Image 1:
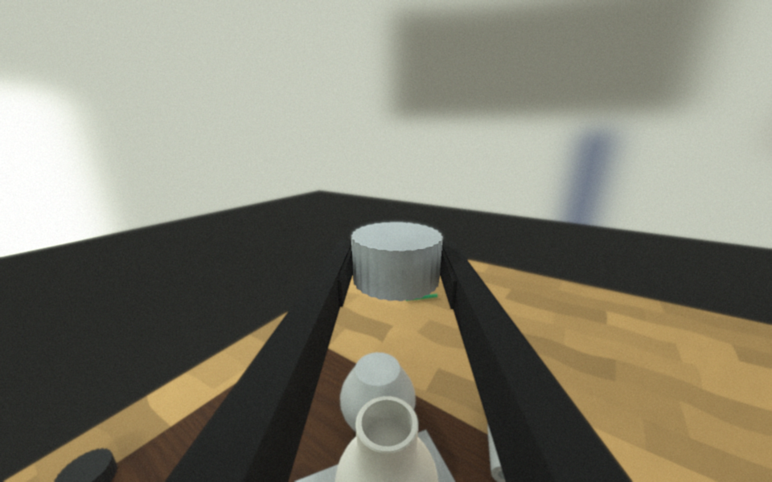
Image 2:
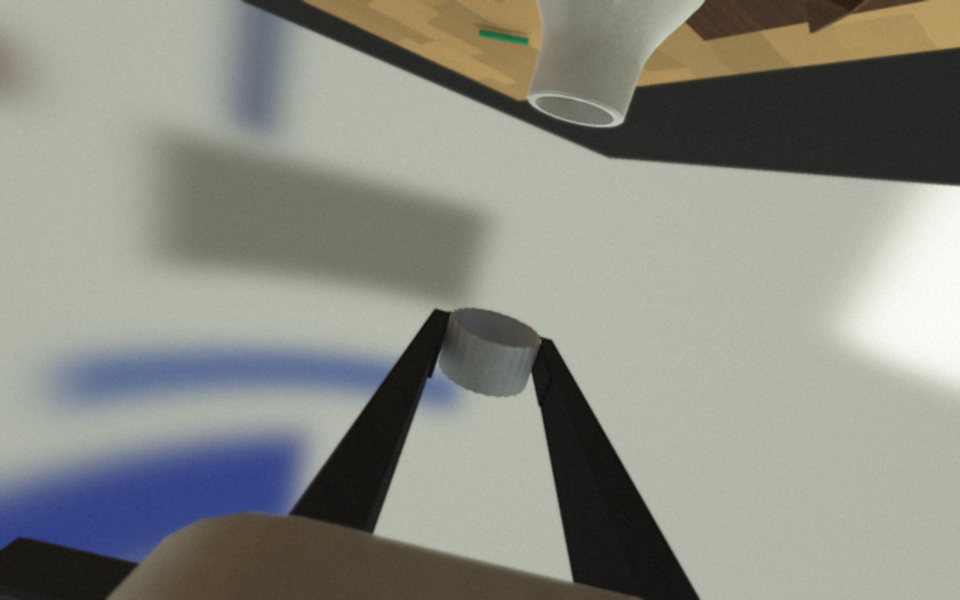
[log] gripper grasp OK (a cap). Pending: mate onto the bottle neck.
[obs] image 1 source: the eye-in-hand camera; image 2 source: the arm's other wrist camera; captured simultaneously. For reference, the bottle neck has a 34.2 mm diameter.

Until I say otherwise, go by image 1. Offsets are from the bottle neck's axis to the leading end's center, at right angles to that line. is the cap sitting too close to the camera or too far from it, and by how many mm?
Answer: too far from the camera, 4.3 mm
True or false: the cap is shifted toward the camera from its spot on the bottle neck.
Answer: False
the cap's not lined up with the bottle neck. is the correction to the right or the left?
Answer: to the left
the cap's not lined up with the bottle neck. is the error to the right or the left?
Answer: to the right
